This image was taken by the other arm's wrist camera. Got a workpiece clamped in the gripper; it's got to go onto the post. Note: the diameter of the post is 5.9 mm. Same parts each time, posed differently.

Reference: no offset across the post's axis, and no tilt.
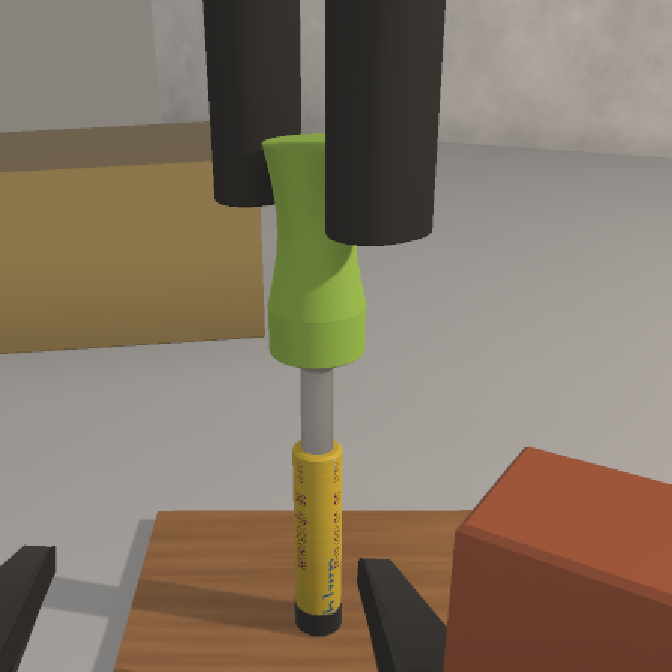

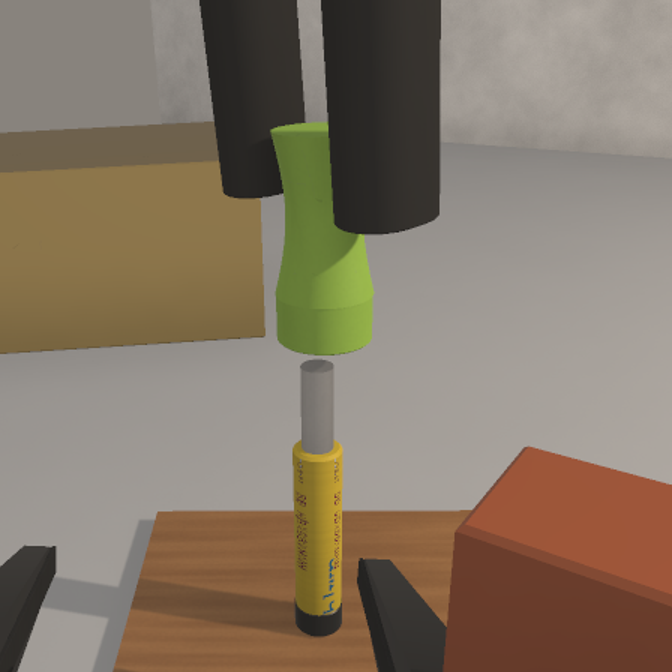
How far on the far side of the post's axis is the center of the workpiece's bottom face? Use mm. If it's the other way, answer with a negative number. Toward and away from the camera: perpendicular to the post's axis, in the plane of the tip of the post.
2
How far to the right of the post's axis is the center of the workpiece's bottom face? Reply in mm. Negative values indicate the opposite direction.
1
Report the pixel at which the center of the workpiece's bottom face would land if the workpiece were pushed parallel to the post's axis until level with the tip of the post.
[324, 361]
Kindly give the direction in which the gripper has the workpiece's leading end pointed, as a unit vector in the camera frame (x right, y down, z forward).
[0.04, 0.90, 0.43]

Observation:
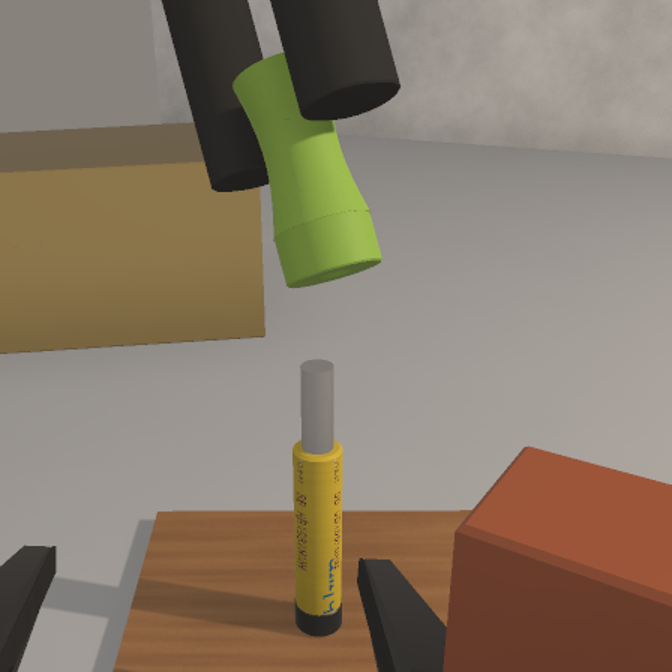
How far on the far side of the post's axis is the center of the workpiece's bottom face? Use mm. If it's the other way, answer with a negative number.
1
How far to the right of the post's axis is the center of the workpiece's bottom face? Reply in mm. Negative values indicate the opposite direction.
3
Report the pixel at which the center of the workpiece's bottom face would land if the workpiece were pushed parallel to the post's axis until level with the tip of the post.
[334, 362]
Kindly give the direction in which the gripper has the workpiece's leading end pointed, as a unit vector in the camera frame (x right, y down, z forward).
[0.26, 0.97, -0.01]

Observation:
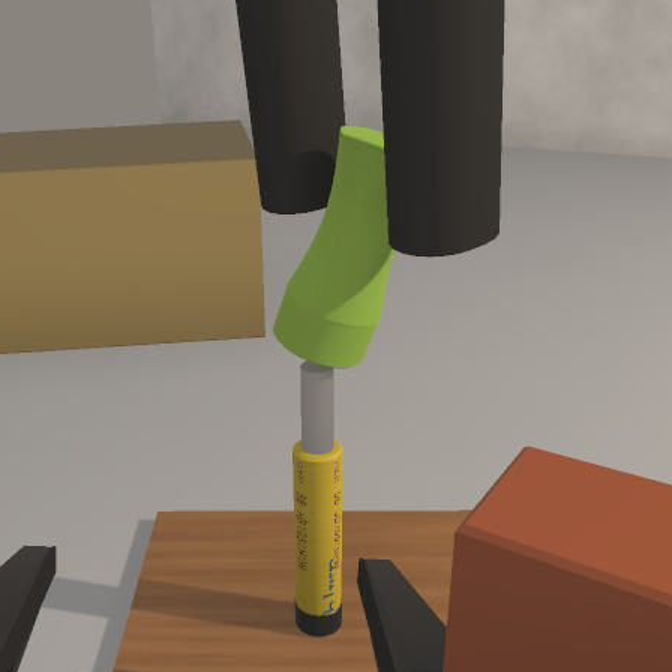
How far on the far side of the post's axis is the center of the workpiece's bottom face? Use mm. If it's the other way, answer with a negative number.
0
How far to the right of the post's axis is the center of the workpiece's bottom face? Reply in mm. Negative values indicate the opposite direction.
0
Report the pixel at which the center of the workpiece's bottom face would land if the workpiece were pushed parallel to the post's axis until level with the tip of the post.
[318, 365]
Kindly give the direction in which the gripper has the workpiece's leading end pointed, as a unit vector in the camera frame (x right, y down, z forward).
[-0.28, 0.83, 0.49]

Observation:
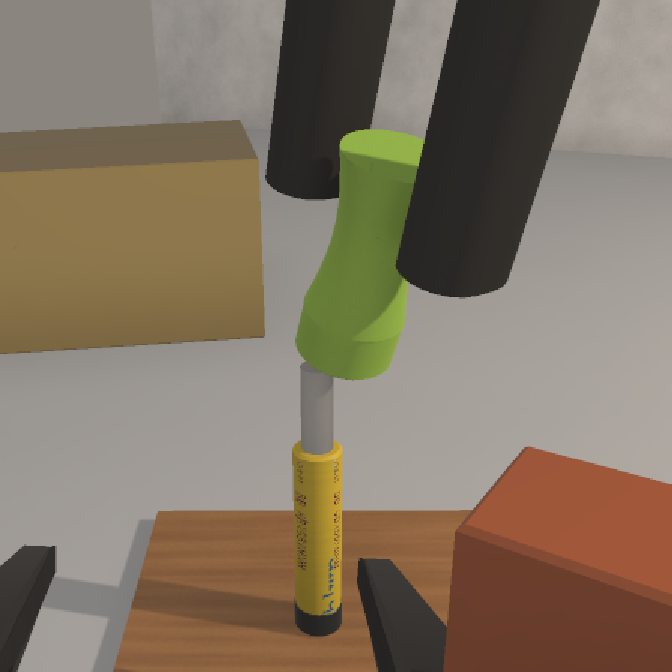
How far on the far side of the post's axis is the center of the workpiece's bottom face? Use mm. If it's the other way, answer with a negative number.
-3
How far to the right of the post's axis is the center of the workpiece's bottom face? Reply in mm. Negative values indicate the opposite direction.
4
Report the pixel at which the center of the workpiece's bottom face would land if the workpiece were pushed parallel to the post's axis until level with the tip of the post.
[342, 372]
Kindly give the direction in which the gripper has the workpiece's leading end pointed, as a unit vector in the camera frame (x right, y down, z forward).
[-0.14, 0.75, 0.65]

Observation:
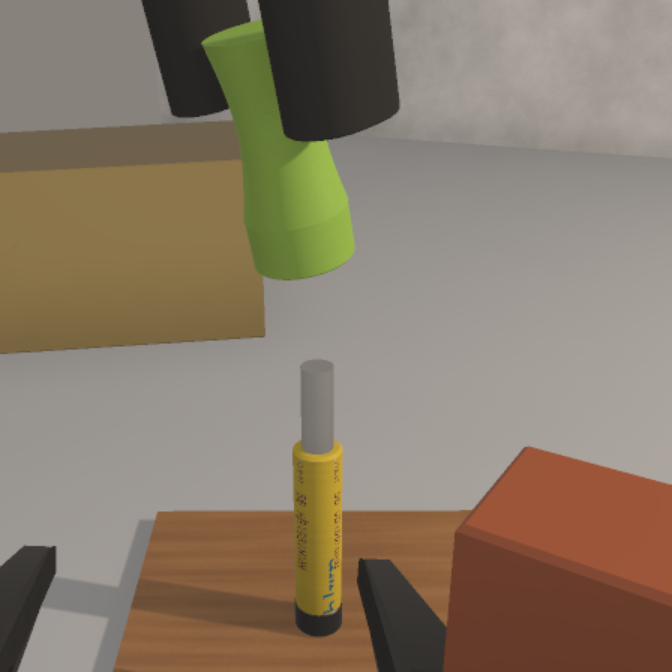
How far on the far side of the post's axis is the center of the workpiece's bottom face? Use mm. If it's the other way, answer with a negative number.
-2
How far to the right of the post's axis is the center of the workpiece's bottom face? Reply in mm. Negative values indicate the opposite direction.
-2
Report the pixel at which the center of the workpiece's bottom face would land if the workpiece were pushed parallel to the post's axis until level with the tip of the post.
[306, 370]
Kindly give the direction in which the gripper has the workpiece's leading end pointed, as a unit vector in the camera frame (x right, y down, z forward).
[0.22, 0.82, 0.53]

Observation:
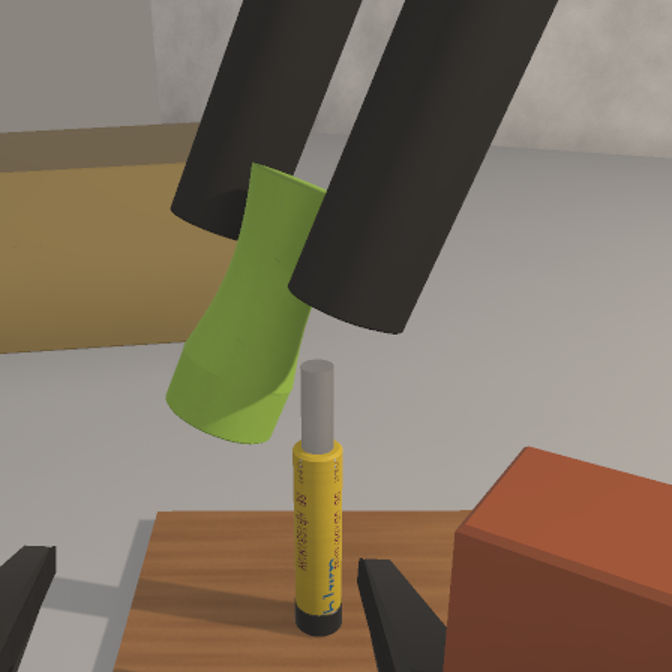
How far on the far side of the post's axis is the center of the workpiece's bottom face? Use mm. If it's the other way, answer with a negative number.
-25
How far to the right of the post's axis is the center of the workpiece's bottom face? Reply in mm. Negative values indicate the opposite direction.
-16
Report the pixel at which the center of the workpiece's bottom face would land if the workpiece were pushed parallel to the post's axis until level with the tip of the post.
[219, 436]
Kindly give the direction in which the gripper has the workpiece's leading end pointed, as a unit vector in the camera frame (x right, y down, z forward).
[-0.36, 0.88, 0.30]

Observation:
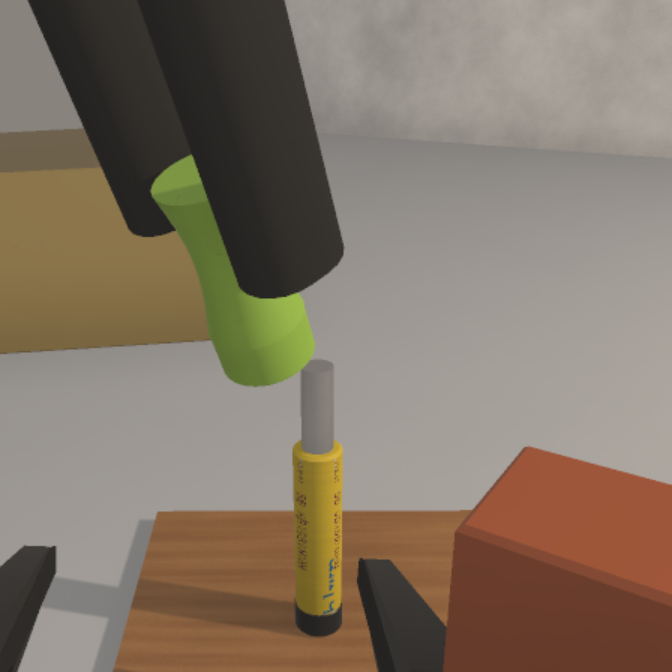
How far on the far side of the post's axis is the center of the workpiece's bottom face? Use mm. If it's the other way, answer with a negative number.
-1
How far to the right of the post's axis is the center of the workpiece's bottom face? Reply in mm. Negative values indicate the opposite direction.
-8
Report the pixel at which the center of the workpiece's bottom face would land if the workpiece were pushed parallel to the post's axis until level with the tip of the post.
[269, 370]
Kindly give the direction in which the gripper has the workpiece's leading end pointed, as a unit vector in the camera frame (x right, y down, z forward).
[0.28, 0.72, 0.63]
